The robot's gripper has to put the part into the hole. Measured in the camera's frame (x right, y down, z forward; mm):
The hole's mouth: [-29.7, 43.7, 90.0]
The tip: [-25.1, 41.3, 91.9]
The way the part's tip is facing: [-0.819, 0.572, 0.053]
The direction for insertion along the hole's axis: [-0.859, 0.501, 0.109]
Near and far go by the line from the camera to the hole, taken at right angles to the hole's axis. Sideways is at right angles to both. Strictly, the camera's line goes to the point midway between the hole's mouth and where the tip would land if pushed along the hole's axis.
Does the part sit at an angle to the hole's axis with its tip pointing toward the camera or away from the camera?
toward
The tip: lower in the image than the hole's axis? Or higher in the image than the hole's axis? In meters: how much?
0.0004 m higher
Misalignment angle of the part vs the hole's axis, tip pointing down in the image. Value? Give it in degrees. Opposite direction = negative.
5
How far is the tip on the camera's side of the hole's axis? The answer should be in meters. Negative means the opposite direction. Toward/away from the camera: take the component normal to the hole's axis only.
-0.0025
